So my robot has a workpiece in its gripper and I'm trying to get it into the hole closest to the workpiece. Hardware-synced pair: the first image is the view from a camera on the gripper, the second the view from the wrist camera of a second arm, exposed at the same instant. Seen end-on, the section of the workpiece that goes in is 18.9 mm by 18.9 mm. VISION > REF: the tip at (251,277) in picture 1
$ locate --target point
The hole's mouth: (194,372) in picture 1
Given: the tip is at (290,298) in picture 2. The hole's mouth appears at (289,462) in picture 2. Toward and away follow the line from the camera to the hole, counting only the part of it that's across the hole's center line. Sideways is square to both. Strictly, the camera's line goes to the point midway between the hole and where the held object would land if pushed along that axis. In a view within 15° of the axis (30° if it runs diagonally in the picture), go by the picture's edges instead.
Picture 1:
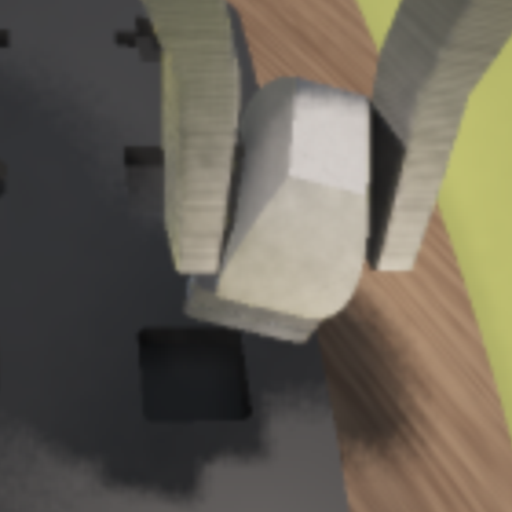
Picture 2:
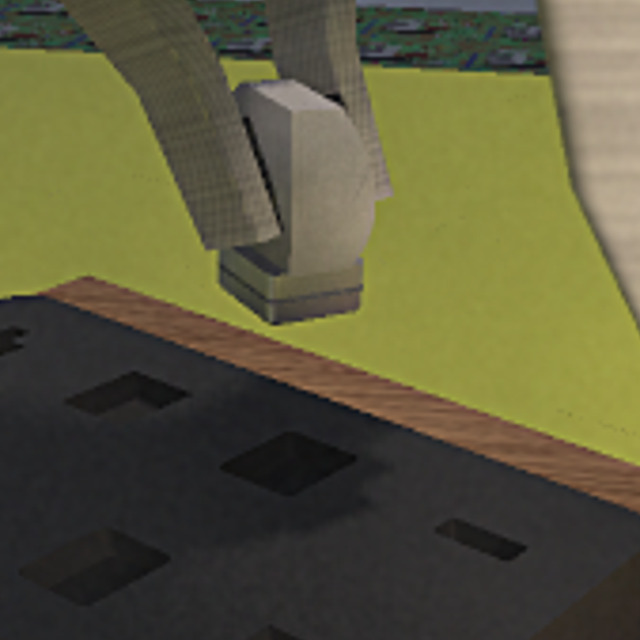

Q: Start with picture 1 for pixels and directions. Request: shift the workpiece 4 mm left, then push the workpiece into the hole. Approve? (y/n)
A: No. Swing the workpiece's upper end 6 degrees left and 5 degrees to the far side, pivoting on its tip. Turn it 13 degrees counterclockwise, as seen from its upper end. Then make that move, and guide it straight in.
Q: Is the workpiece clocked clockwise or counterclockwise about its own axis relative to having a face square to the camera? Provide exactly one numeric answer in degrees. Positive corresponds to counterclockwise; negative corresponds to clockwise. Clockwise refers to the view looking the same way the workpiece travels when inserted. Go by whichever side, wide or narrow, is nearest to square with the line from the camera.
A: +19
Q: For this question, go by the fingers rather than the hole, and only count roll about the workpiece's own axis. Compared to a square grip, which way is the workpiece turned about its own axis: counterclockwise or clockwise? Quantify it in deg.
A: 14 degrees clockwise
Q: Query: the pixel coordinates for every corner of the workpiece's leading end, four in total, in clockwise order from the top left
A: (202,214), (312,241), (302,343), (185,316)
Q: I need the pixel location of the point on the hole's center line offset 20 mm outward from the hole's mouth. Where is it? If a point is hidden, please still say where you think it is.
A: (212,312)
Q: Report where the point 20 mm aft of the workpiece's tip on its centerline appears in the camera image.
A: (292,204)
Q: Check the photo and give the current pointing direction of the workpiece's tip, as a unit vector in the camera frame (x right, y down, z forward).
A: [-0.06, 0.53, 0.85]
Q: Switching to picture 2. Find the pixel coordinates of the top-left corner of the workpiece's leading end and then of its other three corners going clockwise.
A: (218,285), (306,272), (361,310), (271,326)
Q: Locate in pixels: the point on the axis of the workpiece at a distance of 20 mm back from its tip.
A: (291,187)
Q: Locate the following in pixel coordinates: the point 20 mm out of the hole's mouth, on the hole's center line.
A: (275,366)
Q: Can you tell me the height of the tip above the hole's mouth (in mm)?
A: 32
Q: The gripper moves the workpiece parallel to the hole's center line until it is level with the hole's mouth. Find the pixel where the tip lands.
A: (310,457)
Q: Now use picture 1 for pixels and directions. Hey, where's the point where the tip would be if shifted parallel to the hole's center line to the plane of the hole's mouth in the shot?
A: (215,380)
